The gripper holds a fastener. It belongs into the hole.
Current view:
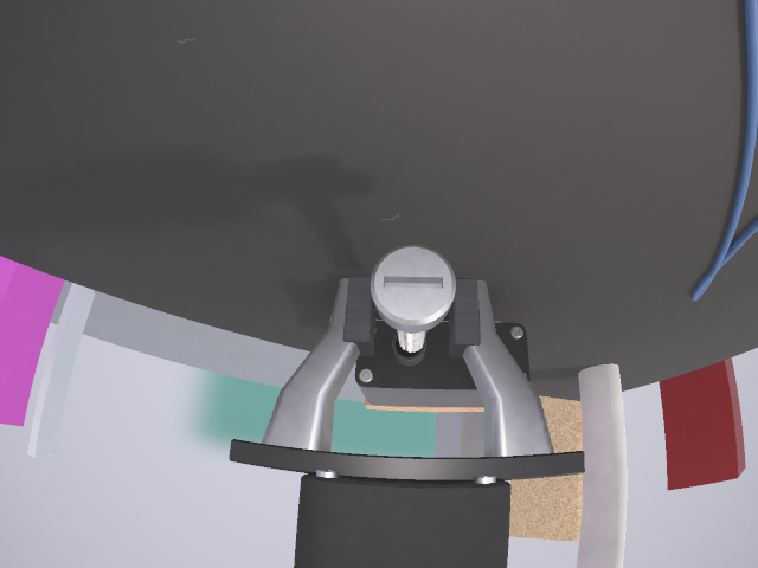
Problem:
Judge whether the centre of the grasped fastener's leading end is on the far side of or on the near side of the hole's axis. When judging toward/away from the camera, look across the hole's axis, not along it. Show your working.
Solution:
Tip at (411, 340), hole at (409, 344)
Gap along the axis ≈ 2.8 mm
Pushed straight in, it lands at (411, 341)
Its miss has a component of 2.1 px to the far side
Scale that way ≈ 2.05 px/mm
Offset = 2.1 / 2.05 = 1.0 mm
=> far side
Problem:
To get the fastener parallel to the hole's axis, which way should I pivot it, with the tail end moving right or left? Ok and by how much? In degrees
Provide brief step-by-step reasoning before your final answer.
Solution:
Tip at (411, 340)
50 mm back along its center line: (412, 309)
If it were straight, that would be at (413, 290)
The difference has a component of 0.3 px left
At about 3.03 px/mm, that's 0.3 / 3.03 = 0.1 mm
Its tail end leans asin(0.1 / 50) = 0° that way
=> 0 degrees
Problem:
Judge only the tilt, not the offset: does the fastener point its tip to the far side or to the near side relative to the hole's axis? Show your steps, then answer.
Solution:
If it were straight, the fastener would be seen about 19° from end-on
It's seen about 11° from end-on
Its tail end leans 19 - 11 = 8° to the near side, so its tip points to the far side
=> far side
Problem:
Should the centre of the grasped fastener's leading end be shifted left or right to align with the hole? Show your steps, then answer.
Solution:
Tip at (411, 340), hole at (409, 344)
Gap along the axis ≈ 2.8 mm
Pushed straight in, it lands at (411, 341)
Its miss has a component of 2.8 px right
Scale that way ≈ 2.17 px/mm
Offset = 2.8 / 2.17 = 1.3 mm
=> left
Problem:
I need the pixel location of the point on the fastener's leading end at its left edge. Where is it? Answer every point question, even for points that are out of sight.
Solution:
(399, 339)
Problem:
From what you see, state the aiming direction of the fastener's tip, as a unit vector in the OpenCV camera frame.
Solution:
[0.09, 0.34, 0.94]
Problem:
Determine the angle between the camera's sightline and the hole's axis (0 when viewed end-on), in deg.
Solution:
19 degrees
